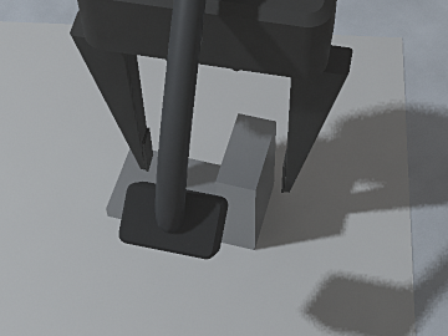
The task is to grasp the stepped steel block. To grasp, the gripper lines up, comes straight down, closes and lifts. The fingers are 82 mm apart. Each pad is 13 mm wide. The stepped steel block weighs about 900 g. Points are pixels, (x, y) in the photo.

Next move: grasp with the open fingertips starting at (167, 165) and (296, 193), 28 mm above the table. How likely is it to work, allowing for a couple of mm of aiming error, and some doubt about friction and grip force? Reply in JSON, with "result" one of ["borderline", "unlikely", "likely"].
{"result": "likely"}
